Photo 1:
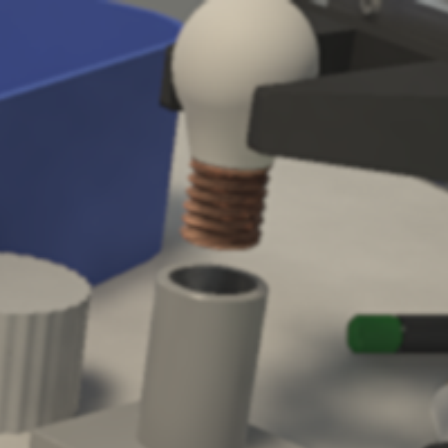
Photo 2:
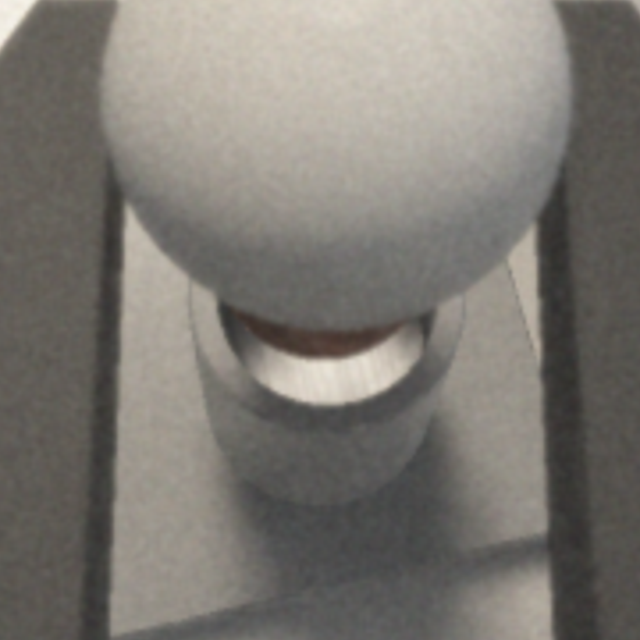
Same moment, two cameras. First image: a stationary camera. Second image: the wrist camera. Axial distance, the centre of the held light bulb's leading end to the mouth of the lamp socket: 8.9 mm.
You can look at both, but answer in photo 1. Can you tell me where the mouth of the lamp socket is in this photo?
[213, 280]
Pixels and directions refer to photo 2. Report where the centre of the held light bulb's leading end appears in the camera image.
[322, 260]
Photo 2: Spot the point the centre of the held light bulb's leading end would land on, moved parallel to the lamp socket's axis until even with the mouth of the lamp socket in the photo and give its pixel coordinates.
[320, 291]
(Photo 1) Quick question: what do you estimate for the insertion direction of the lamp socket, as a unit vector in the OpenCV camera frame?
[-0.07, 0.87, 0.49]
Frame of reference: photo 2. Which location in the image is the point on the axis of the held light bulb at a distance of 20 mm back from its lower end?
[329, 176]
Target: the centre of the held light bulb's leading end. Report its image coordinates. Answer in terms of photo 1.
[220, 239]
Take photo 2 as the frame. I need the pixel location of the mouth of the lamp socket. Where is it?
[327, 293]
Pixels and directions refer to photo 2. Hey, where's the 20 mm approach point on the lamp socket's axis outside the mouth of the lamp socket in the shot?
[333, 218]
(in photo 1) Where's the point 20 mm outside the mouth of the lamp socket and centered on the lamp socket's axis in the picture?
[226, 185]
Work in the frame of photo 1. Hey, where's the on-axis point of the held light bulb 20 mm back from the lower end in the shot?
[234, 141]
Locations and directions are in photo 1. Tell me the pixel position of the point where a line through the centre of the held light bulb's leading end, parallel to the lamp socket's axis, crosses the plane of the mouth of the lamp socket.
[214, 281]
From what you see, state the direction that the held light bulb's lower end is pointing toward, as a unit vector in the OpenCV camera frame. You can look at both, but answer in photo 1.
[-0.07, 0.87, 0.49]
